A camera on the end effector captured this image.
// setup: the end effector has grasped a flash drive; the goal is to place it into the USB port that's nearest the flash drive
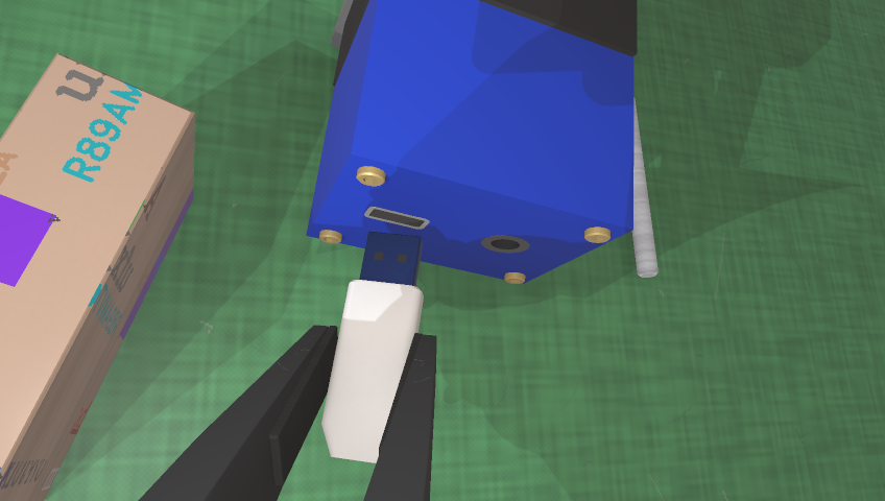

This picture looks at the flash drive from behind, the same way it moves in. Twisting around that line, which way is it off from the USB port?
Counterclockwise.
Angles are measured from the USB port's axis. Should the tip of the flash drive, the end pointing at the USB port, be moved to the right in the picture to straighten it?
No
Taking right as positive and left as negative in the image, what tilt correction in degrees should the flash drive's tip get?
-1.9°
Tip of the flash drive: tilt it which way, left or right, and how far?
1.9° to the left
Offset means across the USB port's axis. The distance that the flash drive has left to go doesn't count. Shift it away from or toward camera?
Away
